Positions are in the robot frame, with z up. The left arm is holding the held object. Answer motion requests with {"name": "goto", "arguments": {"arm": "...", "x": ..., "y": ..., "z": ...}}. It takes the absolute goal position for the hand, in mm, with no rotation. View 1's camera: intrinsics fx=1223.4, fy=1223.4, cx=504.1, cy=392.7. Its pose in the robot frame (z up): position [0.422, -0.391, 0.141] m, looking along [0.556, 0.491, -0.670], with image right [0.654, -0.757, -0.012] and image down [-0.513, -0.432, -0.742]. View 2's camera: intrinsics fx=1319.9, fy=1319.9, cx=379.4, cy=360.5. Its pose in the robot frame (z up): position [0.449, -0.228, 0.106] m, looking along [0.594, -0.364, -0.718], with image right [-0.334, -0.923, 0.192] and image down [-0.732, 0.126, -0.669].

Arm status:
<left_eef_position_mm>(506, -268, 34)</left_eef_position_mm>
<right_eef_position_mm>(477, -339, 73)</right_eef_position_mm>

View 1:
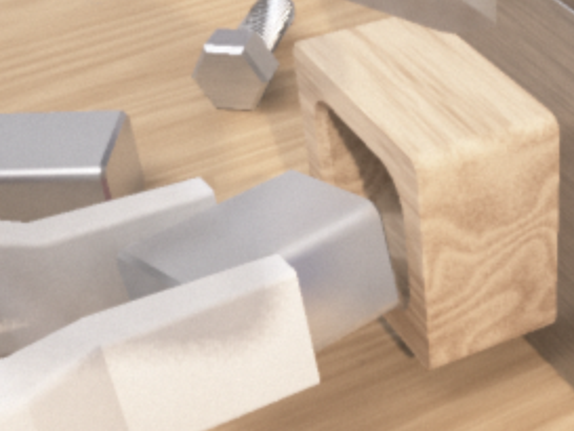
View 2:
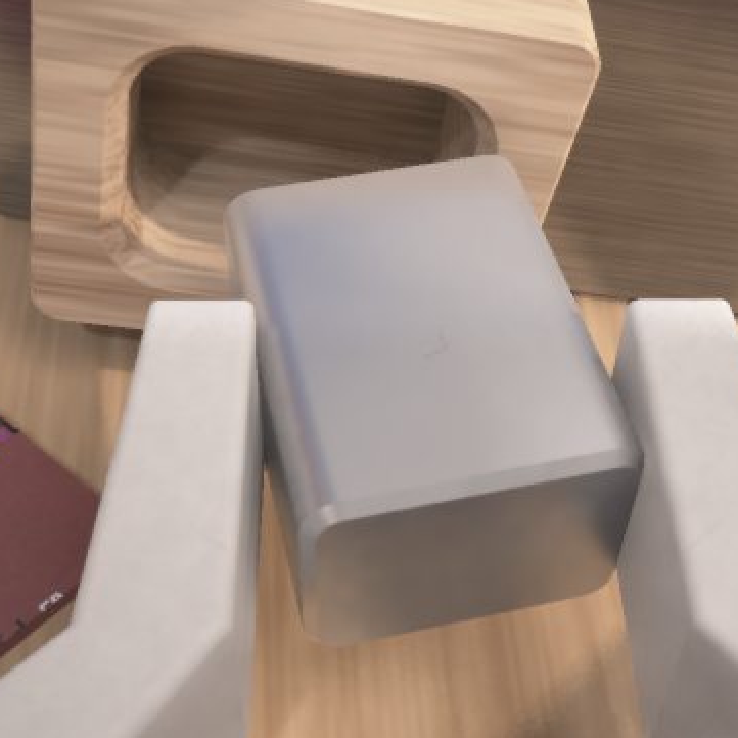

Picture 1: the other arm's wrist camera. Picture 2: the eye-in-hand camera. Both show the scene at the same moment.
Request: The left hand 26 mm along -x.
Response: {"name": "goto", "arguments": {"arm": "left", "x": 480, "y": -268, "z": 34}}
